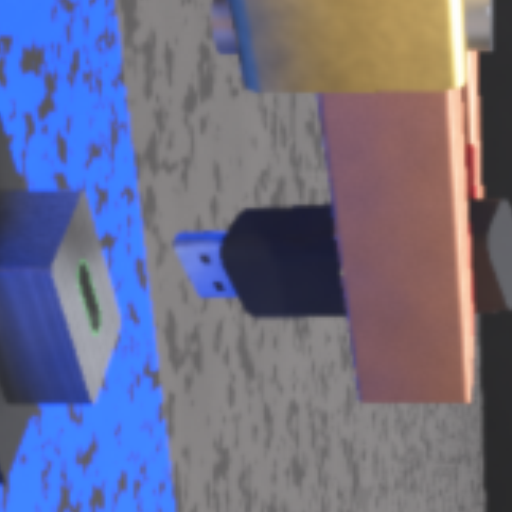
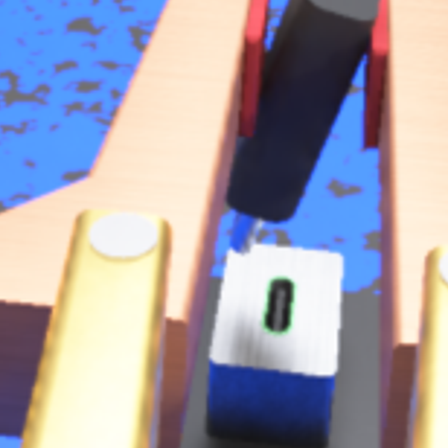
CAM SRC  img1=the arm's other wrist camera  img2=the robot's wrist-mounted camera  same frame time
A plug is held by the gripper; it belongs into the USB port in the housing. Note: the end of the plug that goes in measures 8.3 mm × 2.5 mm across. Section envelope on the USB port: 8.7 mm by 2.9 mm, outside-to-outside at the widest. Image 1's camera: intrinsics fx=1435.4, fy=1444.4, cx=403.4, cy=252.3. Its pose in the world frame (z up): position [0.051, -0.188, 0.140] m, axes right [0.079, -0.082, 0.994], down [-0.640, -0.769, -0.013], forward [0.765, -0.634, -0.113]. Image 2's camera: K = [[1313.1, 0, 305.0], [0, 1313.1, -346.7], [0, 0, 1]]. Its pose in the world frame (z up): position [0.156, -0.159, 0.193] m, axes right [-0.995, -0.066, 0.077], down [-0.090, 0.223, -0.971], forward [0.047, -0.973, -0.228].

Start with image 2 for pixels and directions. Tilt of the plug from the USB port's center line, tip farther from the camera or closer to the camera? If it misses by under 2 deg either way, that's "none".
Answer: Farther
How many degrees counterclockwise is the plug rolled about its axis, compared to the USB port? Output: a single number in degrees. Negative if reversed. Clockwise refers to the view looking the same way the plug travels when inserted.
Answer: 1
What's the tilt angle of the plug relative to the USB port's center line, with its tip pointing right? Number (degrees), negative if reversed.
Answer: -13
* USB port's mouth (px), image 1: [89, 297]
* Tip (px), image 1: [189, 265]
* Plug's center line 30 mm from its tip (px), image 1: [451, 256]
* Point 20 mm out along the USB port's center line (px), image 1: [279, 295]
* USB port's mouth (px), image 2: [279, 304]
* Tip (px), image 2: [243, 224]
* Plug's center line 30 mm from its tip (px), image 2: [326, 24]
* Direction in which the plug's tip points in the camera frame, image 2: [-0.29, 0.85, 0.44]
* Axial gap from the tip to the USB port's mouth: 9.8 mm
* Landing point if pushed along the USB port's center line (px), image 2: [237, 301]
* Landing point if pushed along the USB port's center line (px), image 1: [99, 266]
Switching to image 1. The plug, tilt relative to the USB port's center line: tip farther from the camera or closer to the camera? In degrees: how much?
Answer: Farther, 19 deg
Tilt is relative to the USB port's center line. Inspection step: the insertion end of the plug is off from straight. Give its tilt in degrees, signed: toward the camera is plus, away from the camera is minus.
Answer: -19°
